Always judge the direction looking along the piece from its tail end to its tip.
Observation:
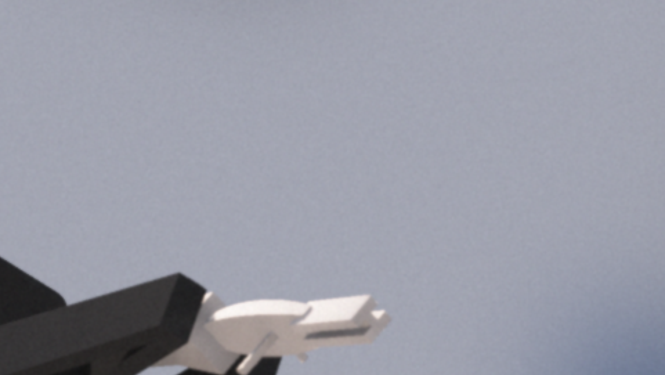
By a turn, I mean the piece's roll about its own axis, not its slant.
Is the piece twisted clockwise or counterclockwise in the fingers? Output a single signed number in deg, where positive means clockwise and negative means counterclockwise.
-14.1
